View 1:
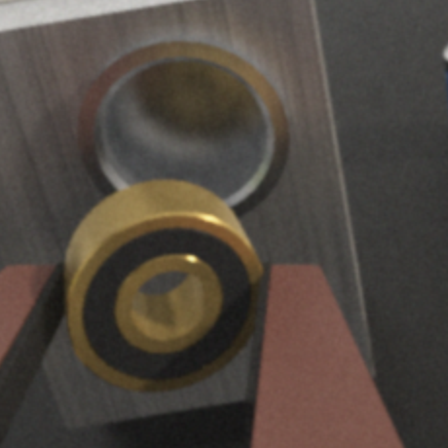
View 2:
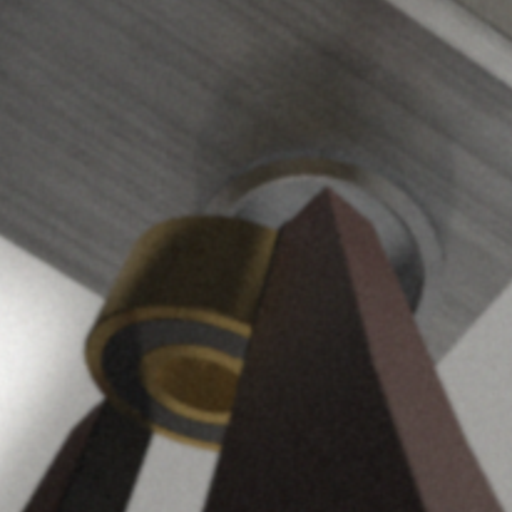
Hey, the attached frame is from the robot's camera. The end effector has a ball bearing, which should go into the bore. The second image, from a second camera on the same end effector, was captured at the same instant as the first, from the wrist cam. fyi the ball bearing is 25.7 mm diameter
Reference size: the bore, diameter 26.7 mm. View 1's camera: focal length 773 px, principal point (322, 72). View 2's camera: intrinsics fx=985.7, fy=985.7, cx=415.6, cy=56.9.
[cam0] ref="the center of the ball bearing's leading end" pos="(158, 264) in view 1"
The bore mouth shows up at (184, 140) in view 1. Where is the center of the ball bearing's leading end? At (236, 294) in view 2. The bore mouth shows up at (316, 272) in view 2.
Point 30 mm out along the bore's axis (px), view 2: (269, 432)
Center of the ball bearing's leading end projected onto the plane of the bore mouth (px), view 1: (173, 196)
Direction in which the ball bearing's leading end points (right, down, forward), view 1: [-0.32, -0.22, 0.92]
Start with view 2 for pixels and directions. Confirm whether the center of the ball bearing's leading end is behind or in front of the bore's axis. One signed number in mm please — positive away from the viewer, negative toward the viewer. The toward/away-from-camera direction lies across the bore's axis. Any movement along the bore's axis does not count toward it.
-7
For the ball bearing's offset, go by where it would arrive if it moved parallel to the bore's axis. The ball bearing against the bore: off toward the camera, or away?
toward the camera
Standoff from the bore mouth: 19 mm
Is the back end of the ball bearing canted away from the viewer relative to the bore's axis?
Yes
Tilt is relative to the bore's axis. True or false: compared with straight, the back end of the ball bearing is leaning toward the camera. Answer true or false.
false
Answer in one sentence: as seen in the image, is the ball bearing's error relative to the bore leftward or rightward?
Its error is leftward.
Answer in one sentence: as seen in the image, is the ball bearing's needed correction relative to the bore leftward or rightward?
Its needed correction is rightward.
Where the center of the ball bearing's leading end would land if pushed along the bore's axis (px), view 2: (271, 211)
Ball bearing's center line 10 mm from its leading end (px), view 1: (167, 298)
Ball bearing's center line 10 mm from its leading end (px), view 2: (208, 370)
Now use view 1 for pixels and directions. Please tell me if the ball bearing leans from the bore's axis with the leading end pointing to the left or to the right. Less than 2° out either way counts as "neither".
Left
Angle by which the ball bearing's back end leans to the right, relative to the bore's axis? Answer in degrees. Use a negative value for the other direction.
13
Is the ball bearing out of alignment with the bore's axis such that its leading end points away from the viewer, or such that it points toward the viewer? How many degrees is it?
12° away
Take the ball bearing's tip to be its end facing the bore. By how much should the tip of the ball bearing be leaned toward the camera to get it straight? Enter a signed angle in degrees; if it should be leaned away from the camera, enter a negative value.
12°
